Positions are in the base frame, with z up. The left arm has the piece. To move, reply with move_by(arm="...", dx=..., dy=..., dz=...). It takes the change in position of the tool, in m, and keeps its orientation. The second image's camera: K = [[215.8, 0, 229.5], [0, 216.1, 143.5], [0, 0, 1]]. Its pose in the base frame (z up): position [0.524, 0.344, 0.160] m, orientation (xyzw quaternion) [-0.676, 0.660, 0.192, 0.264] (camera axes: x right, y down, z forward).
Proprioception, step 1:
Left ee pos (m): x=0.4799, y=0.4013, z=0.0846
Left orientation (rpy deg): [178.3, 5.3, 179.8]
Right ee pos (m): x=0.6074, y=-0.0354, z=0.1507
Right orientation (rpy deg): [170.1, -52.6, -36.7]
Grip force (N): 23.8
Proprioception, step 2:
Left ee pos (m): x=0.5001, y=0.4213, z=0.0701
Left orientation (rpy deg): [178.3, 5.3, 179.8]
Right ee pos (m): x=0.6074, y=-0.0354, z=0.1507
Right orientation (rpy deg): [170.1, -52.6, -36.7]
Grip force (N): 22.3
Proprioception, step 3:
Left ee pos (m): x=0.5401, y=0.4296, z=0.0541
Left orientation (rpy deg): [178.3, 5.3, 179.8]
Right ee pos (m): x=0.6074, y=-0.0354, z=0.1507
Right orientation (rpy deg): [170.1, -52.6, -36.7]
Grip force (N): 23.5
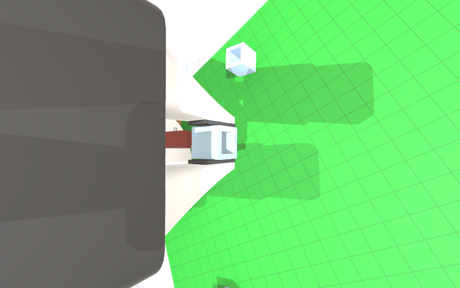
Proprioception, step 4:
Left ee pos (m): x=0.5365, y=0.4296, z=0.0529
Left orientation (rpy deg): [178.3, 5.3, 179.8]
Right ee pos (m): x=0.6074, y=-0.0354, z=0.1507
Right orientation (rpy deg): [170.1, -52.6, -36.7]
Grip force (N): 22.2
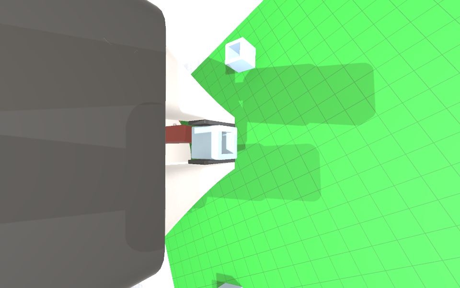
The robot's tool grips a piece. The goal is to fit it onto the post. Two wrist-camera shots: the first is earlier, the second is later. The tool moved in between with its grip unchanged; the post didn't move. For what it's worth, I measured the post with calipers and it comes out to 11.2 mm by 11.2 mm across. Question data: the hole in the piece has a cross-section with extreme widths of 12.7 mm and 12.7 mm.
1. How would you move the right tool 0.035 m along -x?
move_by(arm="right", dx=-0.0350, dy=0.0000, dz=0.0000)
